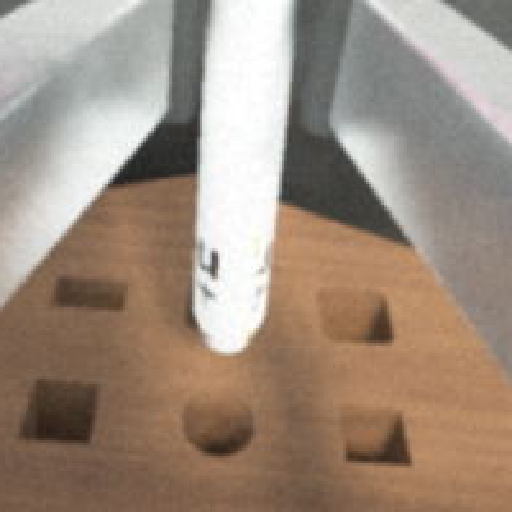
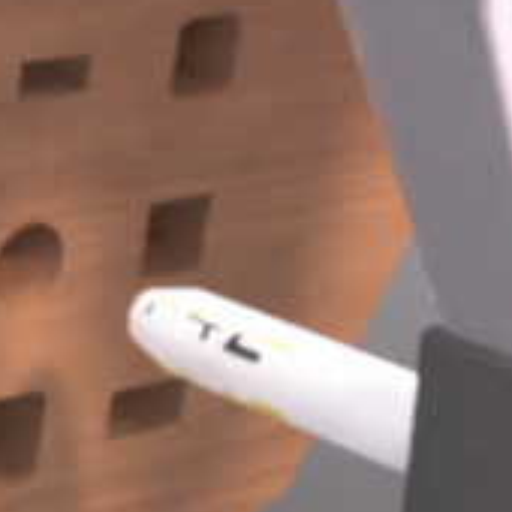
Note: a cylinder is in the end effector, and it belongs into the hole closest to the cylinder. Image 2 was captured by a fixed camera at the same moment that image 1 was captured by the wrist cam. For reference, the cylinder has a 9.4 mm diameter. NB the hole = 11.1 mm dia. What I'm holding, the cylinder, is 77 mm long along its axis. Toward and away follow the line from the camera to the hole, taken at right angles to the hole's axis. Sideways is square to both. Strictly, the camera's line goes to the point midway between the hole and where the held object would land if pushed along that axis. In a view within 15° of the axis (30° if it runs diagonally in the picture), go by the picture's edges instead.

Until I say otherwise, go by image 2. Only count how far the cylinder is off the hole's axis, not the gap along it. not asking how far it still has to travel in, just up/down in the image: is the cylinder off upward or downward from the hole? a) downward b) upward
b
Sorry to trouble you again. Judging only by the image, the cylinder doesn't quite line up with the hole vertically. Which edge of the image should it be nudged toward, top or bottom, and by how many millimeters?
Bottom, 2.3 mm
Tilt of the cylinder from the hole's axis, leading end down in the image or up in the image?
Down
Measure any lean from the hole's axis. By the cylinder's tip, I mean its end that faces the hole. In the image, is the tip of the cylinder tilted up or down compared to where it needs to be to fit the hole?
down
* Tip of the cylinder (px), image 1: (227, 332)
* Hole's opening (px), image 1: (218, 422)
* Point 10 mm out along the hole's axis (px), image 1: (224, 373)
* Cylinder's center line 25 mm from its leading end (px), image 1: (237, 197)
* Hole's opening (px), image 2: (26, 266)
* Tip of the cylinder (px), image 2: (149, 316)
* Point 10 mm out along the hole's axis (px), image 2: (82, 300)
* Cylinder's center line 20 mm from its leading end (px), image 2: (282, 371)
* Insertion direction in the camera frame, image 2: [-0.58, -0.35, 0.74]
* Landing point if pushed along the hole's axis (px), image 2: (32, 246)
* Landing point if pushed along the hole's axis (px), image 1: (214, 436)
